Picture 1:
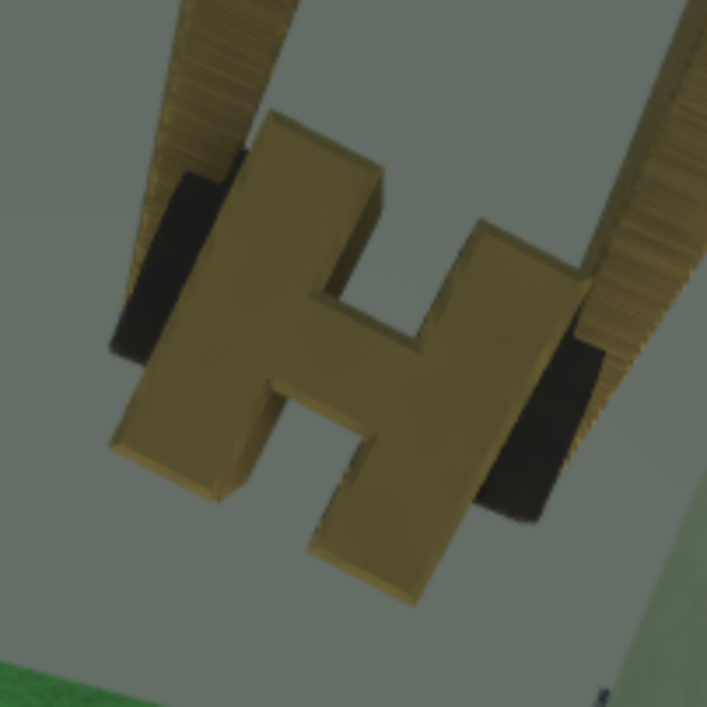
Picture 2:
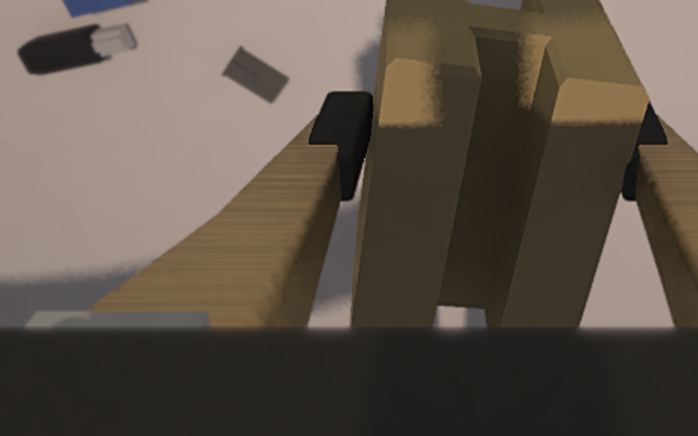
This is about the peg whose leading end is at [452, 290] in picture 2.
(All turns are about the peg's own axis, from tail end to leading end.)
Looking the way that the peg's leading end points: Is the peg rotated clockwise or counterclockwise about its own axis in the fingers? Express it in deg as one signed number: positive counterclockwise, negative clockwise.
4
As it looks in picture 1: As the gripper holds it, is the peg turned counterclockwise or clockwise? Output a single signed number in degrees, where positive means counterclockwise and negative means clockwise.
-4
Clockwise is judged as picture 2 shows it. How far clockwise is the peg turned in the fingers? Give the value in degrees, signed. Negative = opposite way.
-4
